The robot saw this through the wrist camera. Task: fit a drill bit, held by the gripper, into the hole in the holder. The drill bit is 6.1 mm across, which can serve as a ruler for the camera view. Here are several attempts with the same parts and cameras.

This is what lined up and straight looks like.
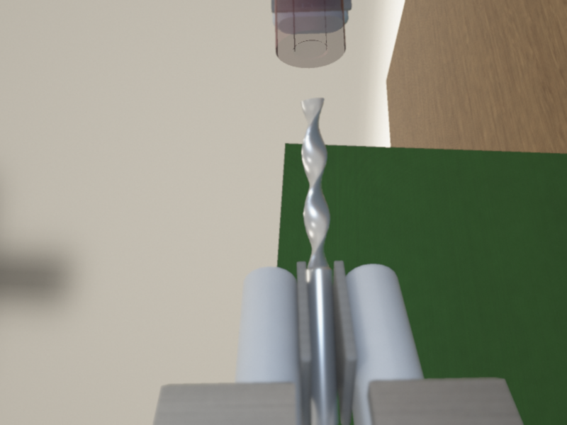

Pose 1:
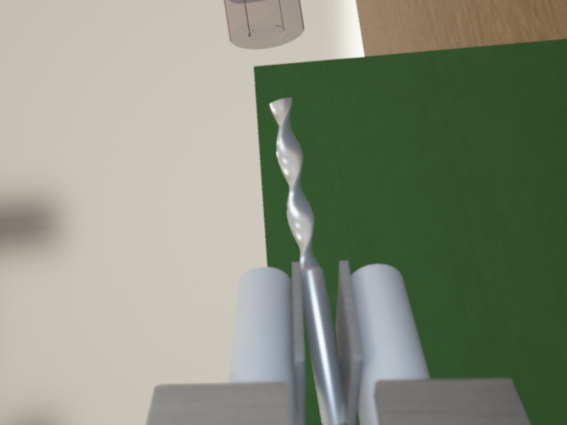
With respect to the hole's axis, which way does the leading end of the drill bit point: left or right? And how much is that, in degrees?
0.7 degrees left

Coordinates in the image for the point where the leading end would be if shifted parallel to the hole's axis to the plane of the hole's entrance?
x=271, y=42

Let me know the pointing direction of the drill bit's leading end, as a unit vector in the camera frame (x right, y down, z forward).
[-0.16, -0.97, 0.19]

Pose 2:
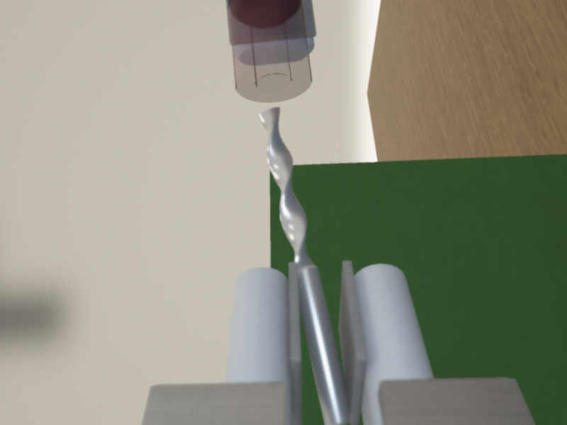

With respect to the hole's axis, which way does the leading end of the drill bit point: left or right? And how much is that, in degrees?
6.1 degrees left

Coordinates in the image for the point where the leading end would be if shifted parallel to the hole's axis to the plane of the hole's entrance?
x=269, y=109

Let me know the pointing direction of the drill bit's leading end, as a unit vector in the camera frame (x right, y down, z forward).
[-0.21, -0.93, 0.29]

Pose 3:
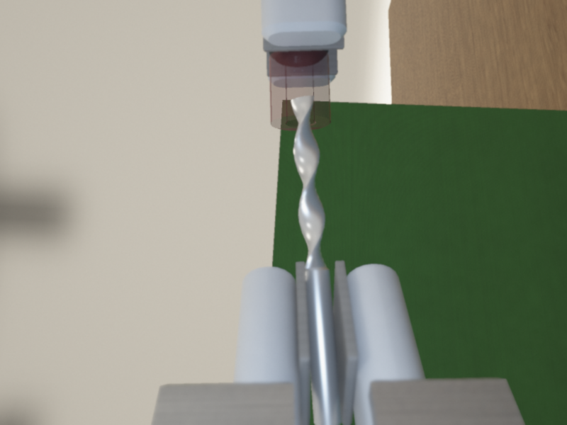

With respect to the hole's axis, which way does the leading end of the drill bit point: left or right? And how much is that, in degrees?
2.8 degrees left

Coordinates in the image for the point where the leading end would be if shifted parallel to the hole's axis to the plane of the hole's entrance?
x=302, y=96

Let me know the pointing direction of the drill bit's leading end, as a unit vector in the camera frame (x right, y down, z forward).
[-0.07, -0.98, 0.18]

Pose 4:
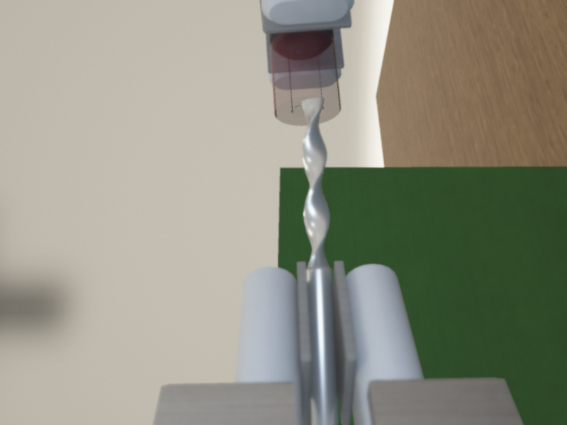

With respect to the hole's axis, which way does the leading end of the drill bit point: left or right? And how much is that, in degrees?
2.6 degrees right

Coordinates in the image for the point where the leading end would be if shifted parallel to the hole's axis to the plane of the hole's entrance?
x=311, y=94

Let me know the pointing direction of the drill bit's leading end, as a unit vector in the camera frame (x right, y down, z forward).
[-0.02, -0.98, 0.21]

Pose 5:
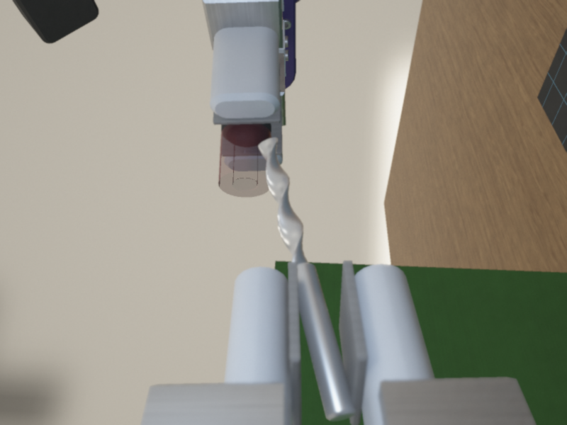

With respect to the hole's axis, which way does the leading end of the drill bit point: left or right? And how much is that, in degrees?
10.7 degrees left

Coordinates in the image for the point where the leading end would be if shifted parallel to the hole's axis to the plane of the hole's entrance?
x=268, y=136

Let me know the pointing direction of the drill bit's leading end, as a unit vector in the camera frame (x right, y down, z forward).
[-0.21, -0.79, 0.57]

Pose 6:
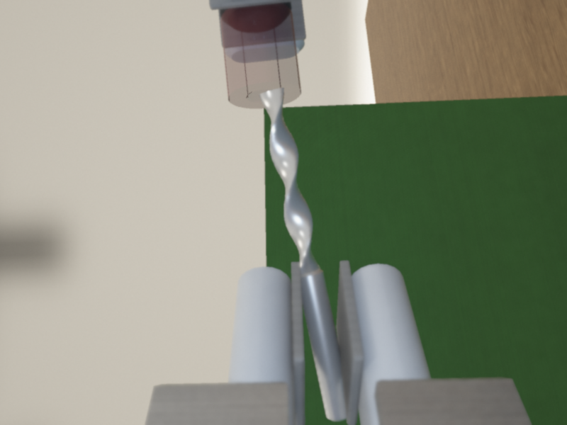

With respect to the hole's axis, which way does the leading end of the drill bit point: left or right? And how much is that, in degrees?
5.8 degrees left

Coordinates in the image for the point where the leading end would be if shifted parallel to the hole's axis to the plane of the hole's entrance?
x=270, y=82

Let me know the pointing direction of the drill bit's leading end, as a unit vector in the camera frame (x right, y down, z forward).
[-0.21, -0.98, -0.02]

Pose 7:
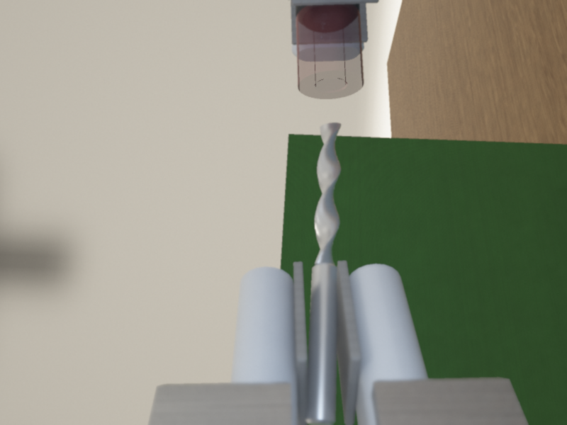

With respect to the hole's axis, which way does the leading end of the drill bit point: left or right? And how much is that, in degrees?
3.4 degrees right

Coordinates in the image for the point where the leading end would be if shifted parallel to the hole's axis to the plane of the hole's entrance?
x=329, y=90

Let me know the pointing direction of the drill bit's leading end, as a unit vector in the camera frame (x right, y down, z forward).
[0.07, -0.88, 0.47]
